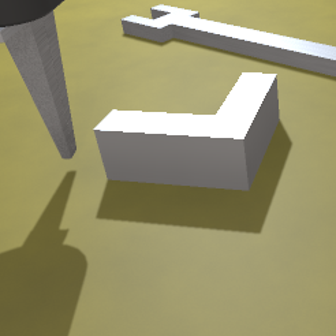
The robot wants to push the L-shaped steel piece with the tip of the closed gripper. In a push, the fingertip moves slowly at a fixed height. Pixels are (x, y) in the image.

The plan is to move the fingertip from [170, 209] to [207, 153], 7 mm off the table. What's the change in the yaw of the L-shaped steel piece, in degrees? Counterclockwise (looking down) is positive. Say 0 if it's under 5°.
0
